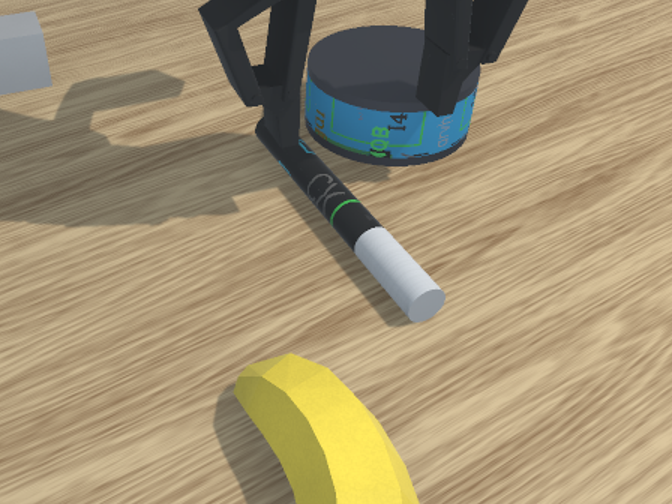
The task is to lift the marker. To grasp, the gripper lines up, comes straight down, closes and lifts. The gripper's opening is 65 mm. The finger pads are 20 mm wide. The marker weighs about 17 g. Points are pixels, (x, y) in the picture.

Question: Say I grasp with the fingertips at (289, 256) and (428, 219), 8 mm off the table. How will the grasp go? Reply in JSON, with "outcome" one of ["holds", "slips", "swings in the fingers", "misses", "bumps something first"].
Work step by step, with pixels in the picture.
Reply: Way in: clear.
The fingers overlap it by 8 mm from their tips.
Width at the pads: 15 mm
Once gripped, the pads press on it head-on.
Weight: about 17 g
Center of mass: (336, 203), 26 mm horizontally from the middle of where it's gripped
The pads can hold that.
Answer: {"outcome": "holds"}
